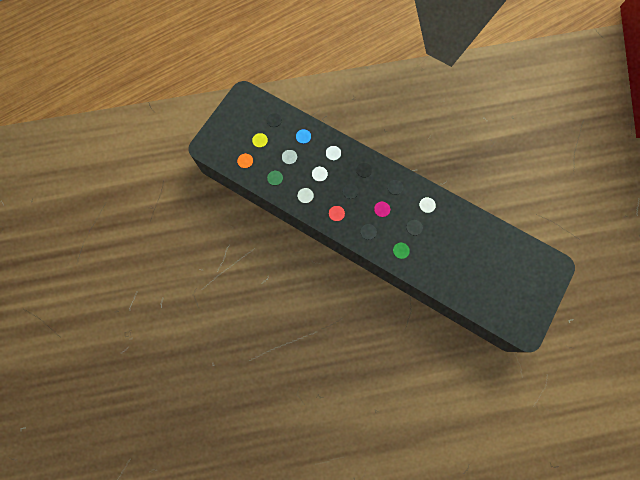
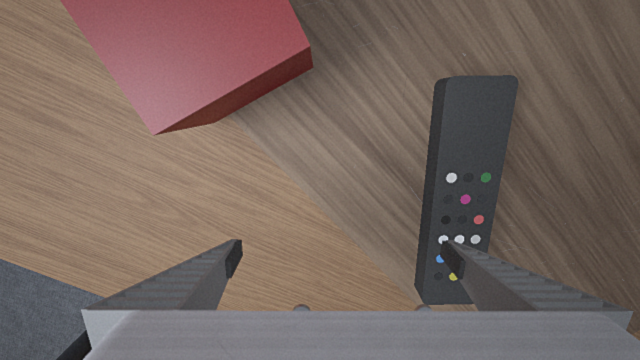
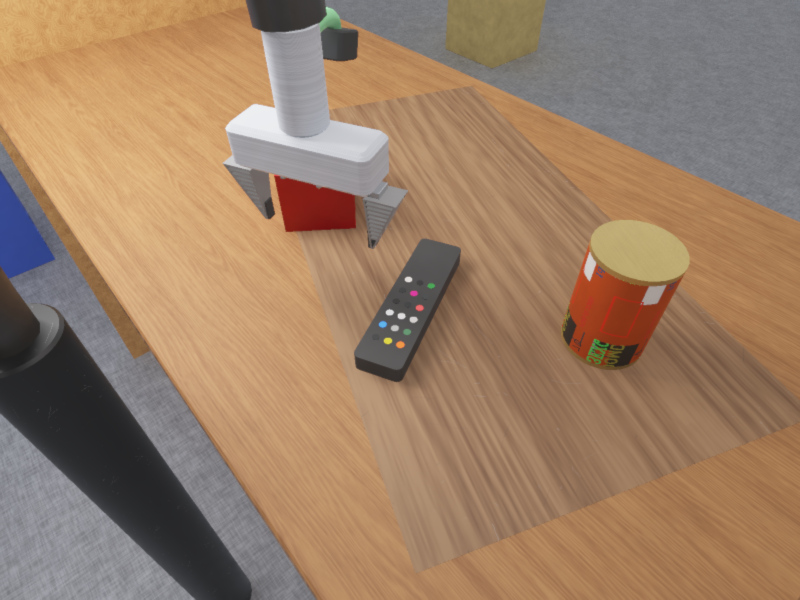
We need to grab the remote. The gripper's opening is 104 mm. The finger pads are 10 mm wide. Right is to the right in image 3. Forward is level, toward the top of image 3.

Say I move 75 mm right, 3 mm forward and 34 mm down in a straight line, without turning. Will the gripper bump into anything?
No.
